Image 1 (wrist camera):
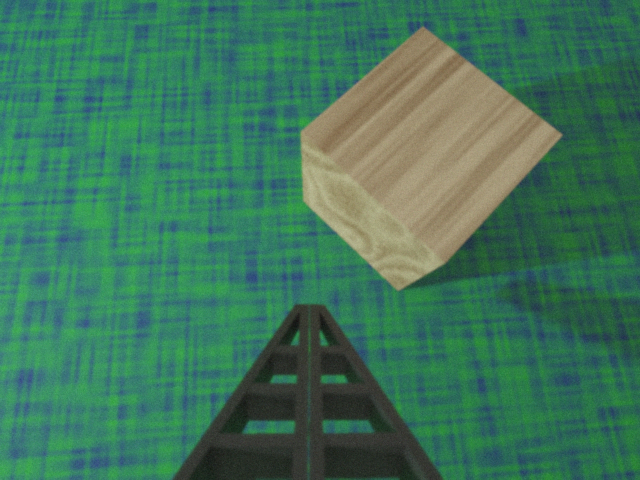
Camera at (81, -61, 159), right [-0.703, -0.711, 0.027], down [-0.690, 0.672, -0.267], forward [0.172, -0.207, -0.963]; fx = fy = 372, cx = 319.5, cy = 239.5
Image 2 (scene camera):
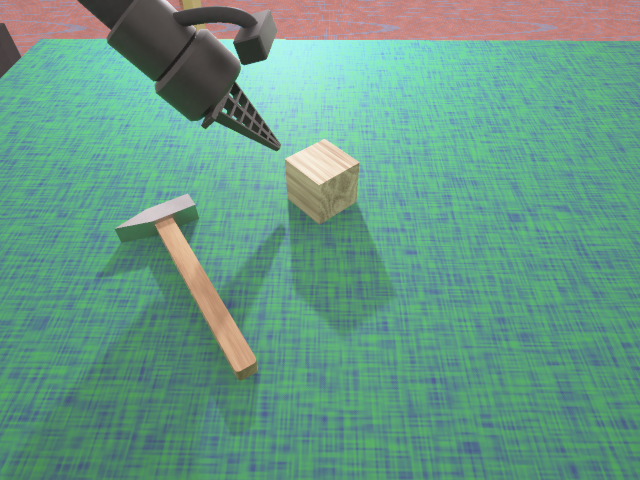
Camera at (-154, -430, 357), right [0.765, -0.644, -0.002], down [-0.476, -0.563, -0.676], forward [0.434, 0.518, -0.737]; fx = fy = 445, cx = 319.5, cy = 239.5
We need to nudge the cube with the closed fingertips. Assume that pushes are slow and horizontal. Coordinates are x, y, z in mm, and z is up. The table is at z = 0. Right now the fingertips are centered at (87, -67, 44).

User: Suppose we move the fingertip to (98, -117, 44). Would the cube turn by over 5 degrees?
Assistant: No

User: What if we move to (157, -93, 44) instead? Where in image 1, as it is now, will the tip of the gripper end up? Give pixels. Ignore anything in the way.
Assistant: (222, 115)

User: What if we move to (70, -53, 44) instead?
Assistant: (315, 391)
